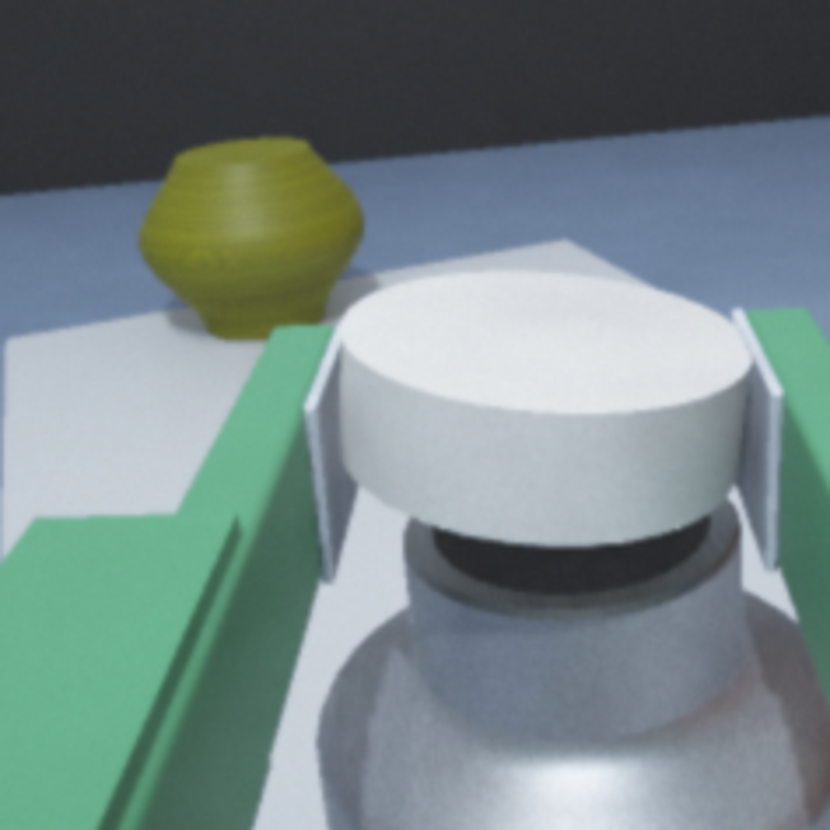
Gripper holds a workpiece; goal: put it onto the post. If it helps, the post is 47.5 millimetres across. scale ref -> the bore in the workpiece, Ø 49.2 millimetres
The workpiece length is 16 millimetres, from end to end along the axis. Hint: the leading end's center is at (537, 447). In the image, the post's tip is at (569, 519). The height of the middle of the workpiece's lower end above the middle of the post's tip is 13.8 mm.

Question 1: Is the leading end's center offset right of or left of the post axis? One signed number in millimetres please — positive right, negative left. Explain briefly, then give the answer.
Leading end at (537, 447), post at (569, 519)
Gap along the axis ≈ 13.8 mm
Pushed straight on, it lands at (544, 539)
Its miss has a component of 27.1 px left
Scale that way ≈ 7.23 px/mm
Offset = 27.1 / 7.23 = 3.7 mm
Final answer: -3.7
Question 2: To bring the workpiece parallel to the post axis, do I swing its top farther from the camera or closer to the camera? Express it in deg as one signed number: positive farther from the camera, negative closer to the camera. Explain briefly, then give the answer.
Leading end at (537, 447)
10 mm back along its center line: (542, 377)
If it were straight, that would be at (532, 377)
The difference has a component of 0.1 px farther from the camera
At about 2.88 px/mm, that's 0.1 / 2.88 = 0.0 mm
Its top leans asin(0.0 / 10) = 0° that way
Final answer: 0
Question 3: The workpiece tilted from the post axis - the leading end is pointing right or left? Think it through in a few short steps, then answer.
Leading end at (537, 447)
10 mm back along its center line: (542, 377)
If it were straight, that would be at (532, 377)
The difference has a component of 9.7 px right
At about 7.67 px/mm, that's 9.7 / 7.67 = 1.3 mm
Its top leans asin(1.3 / 10) = 7° that way, so its leading end points left
Final answer: Left
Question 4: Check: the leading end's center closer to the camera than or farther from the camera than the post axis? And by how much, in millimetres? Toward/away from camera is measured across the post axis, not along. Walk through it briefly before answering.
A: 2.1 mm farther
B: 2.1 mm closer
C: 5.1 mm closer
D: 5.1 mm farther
Leading end at (537, 447), post at (569, 519)
Gap along the axis ≈ 13.8 mm
Pushed straight on, it lands at (544, 539)
Its miss has a component of 18.2 px closer to the camera
Scale that way ≈ 3.57 px/mm
Offset = 18.2 / 3.57 = 5.1 mm
Final answer: C
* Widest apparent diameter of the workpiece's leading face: 397 px
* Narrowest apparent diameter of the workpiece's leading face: 170 px
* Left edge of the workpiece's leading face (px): (341, 436)
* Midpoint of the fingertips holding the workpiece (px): (541, 397)
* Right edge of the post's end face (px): (732, 509)
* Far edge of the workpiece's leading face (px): (534, 375)
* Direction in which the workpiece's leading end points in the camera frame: [-0.05, 0.95, 0.31]
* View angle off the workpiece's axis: 65°
